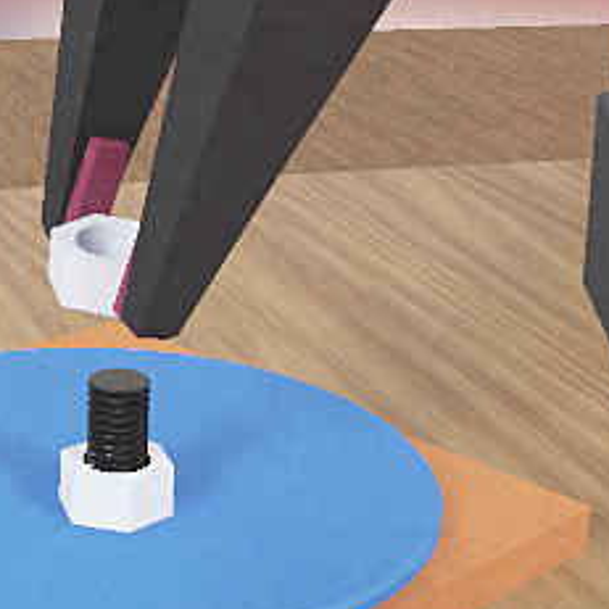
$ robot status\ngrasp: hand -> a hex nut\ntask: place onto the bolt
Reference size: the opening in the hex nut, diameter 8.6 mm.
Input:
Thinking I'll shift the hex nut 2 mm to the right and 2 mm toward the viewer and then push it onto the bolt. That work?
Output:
No. Swing the hex nut's top 3° to the left and 10° away from the viewer, pivoting on its bottom. Then make that move, and guide it straight on.

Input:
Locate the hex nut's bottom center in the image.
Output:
[105, 290]

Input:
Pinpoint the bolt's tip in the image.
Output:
[119, 378]

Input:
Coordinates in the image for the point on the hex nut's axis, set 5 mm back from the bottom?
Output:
[108, 254]

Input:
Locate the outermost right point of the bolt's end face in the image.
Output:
[150, 379]

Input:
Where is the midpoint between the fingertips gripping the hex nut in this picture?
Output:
[103, 284]

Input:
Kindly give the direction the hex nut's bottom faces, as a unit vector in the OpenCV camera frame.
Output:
[-0.09, 0.88, 0.46]

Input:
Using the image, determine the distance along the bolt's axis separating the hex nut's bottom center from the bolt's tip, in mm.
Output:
11

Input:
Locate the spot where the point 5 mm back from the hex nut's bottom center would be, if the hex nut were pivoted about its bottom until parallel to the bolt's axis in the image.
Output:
[106, 251]

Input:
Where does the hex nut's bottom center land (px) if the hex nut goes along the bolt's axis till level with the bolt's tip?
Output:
[103, 371]

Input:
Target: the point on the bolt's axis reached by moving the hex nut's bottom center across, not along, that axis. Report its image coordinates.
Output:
[121, 296]

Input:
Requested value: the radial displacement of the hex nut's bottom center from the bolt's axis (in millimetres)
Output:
3
